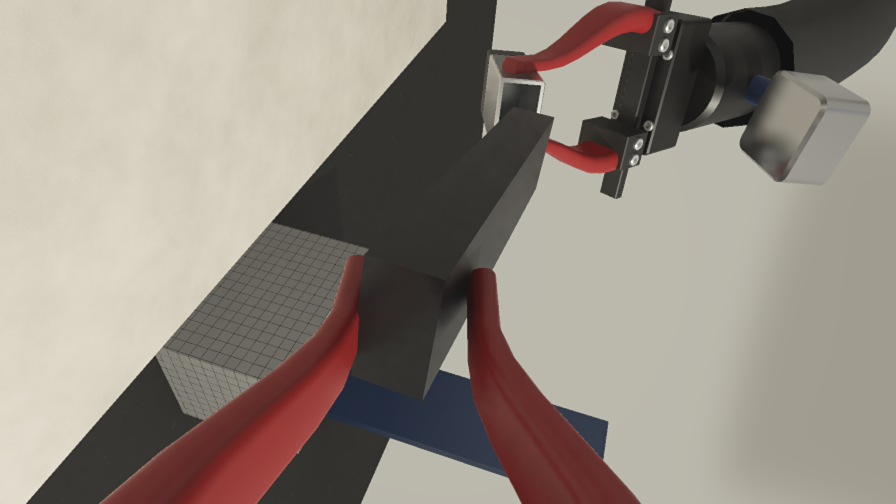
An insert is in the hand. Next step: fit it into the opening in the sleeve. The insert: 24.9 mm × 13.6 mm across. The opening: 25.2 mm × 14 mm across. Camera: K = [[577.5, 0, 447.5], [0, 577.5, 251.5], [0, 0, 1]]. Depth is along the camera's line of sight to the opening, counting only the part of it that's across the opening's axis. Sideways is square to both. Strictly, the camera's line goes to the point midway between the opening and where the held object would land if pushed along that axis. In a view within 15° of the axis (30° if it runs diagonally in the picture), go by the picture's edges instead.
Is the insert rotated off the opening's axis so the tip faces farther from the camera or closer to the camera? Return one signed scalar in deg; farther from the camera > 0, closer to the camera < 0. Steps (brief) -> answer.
Tip at [525, 148]
50 mm back along its center line: [487, 200]
If it were straight, that would be at [552, 216]
The difference has a component of 34.8 px closer to the camera
At about 3.49 px/mm, that's 34.8 / 3.49 = 10.0 mm
Its back end leans asin(10.0 / 50) = 12° that way, so its tip points farther from the camera
So: 12
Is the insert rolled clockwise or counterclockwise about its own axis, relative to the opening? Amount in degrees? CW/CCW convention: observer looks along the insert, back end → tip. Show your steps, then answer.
Across its tip, its midline runs from [505, 143] to [545, 154]
Matched to the opening, that would run from [505, 145] to [545, 152]
So it's rolled about 4° clockwise
So: 4° clockwise
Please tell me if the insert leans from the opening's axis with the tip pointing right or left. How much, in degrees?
16° right
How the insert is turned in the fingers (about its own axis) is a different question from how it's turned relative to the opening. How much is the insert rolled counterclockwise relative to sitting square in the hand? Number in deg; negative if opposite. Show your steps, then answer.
Across its tip, its midline runs from [505, 143] to [545, 154]
Square in the fingers, that would run from [505, 144] to [545, 152]
So it's rolled about 3° clockwise
So: -3
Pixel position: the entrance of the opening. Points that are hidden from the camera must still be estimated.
[517, 117]
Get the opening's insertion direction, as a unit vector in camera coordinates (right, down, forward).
[-0.03, -0.50, 0.87]
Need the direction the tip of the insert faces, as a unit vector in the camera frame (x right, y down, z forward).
[0.30, -0.42, 0.86]
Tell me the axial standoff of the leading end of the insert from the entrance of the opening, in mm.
31.9
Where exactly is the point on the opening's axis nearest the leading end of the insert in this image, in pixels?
[530, 146]
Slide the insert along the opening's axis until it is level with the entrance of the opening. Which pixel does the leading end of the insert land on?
[513, 119]
